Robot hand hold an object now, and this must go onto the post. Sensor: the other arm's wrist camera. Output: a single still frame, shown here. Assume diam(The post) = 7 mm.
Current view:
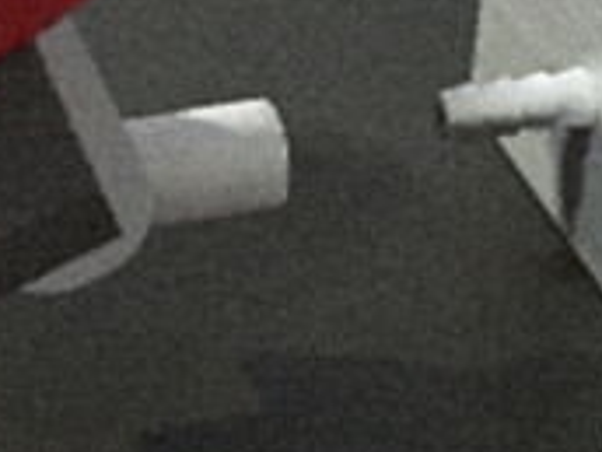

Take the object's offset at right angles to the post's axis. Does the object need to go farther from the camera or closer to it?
Closer to the camera, by 3.6 mm.
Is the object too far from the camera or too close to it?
Too far from the camera, by 3.6 mm.
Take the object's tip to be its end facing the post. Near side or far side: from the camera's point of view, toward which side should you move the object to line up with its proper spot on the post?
Near side
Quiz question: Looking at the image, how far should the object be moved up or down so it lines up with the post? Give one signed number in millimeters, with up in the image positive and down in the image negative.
+1.5 mm
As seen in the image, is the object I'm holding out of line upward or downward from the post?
downward
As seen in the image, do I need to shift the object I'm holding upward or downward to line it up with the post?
upward
